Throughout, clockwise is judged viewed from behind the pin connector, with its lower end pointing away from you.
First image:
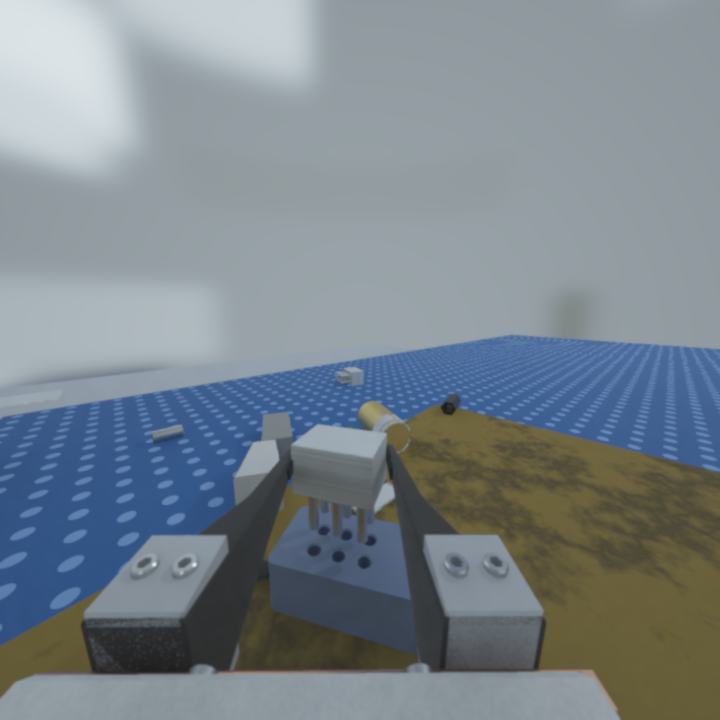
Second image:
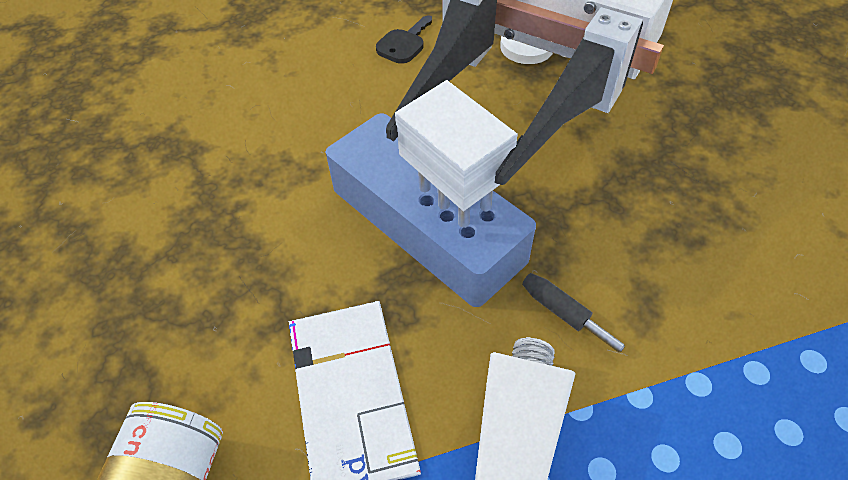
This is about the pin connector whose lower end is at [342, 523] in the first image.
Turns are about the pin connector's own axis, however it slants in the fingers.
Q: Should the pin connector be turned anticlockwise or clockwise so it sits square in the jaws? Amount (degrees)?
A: anticlockwise, 19°
